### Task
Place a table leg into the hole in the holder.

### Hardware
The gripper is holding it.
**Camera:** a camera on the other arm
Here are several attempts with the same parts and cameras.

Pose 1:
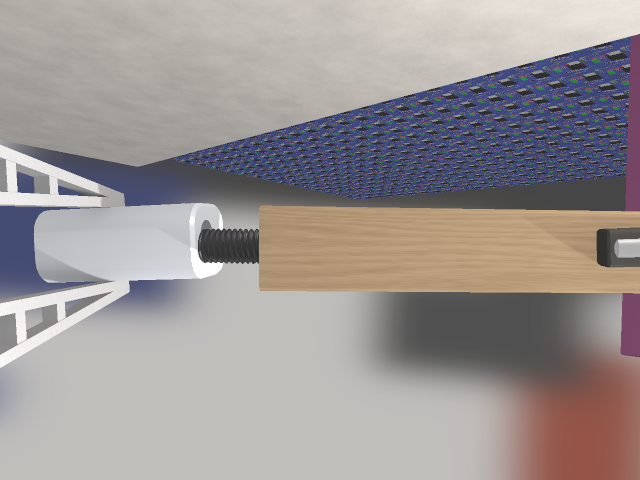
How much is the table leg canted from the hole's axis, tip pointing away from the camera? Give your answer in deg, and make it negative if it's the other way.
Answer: 0
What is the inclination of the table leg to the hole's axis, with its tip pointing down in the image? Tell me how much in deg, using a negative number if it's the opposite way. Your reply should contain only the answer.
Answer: -3
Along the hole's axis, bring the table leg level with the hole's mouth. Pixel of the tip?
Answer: (202, 245)

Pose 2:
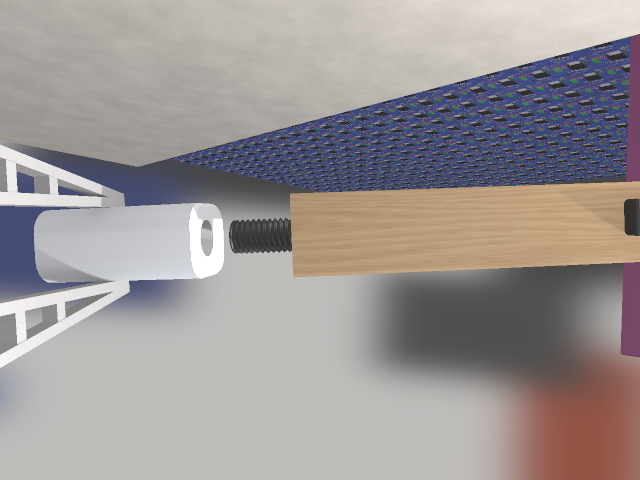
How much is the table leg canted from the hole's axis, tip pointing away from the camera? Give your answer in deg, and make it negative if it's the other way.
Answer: 0
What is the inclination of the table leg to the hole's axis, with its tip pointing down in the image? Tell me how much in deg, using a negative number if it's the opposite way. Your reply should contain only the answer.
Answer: 0
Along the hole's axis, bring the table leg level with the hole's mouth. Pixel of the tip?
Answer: (207, 238)

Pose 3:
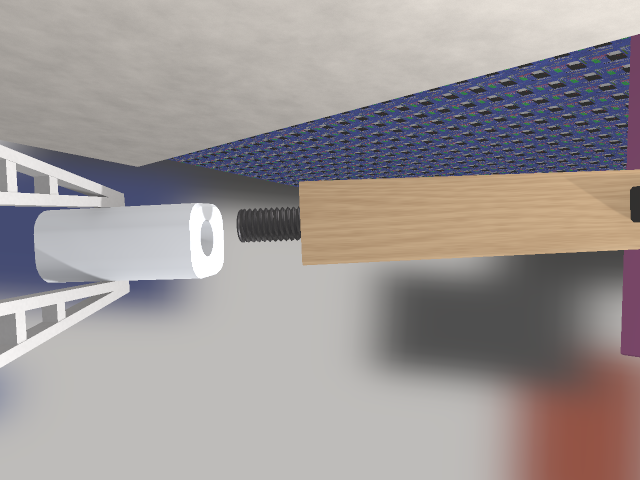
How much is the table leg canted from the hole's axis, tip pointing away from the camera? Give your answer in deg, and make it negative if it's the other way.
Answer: -1
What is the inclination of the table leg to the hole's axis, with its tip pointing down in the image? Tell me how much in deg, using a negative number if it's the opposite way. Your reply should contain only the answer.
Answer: 0
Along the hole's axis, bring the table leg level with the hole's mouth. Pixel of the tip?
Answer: (206, 227)

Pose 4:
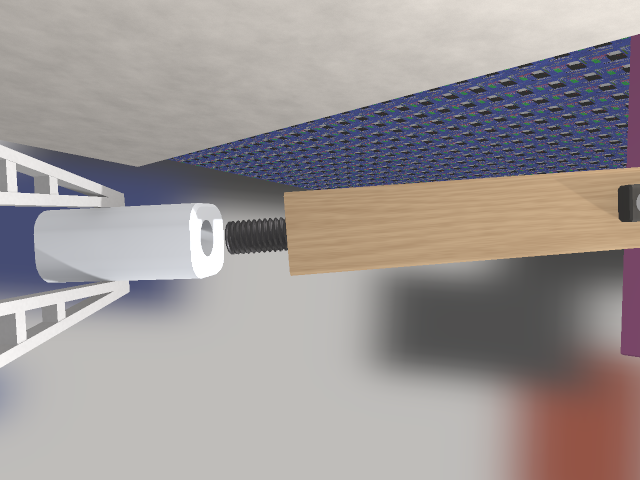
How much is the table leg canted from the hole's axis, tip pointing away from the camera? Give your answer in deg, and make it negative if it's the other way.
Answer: 0
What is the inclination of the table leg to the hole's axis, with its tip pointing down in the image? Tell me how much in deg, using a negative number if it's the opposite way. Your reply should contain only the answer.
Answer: 2
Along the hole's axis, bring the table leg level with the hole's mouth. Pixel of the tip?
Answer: (207, 238)

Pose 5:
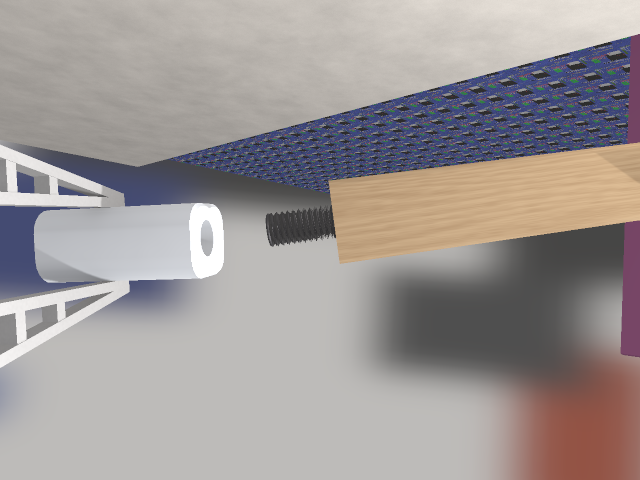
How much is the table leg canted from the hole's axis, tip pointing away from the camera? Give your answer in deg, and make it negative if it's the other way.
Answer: -5
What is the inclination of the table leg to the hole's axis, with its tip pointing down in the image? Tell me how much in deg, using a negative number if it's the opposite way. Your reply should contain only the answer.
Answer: 5
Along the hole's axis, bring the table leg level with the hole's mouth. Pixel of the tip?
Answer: (206, 232)

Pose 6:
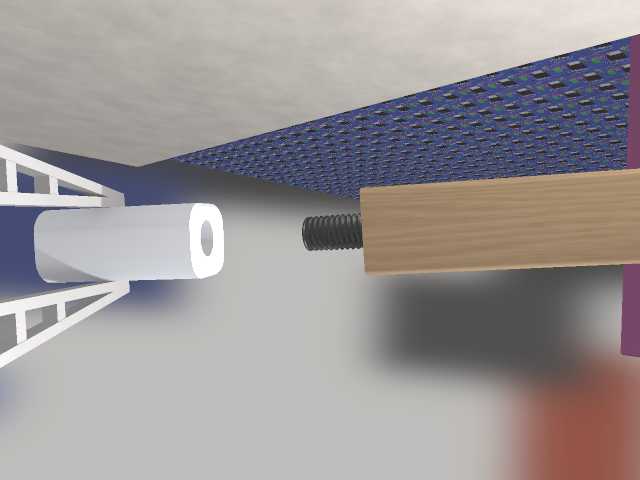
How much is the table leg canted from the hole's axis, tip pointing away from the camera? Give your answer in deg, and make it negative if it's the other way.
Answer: 12
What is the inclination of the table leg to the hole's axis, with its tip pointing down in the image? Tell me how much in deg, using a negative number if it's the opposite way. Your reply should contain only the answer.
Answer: 1
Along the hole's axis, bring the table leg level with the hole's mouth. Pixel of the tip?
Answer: (207, 237)

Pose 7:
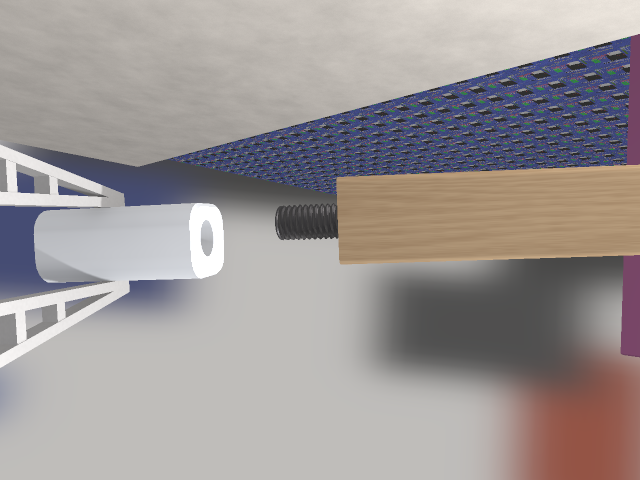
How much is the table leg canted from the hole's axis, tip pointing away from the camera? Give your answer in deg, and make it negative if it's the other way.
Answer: 6
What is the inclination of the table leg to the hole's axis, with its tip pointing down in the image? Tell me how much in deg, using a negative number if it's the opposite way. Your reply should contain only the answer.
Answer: 0
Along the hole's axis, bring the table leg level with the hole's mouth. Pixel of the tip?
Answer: (204, 226)

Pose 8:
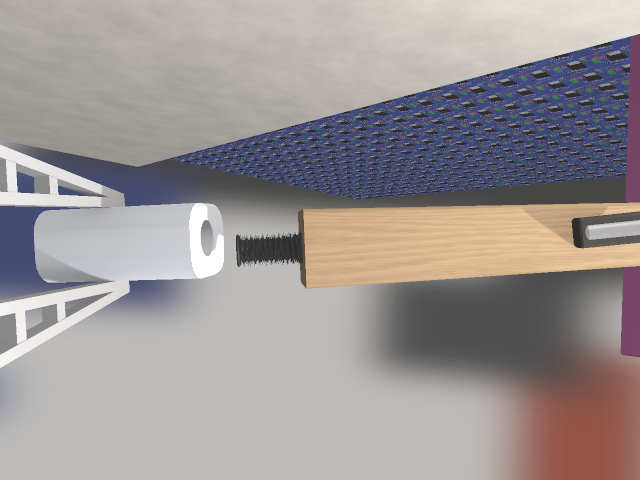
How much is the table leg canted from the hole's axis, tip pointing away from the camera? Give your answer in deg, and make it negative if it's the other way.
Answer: -15
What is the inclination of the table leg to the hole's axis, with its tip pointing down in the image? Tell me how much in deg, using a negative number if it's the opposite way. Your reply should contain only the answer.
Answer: 0
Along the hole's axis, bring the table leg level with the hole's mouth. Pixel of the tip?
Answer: (210, 251)
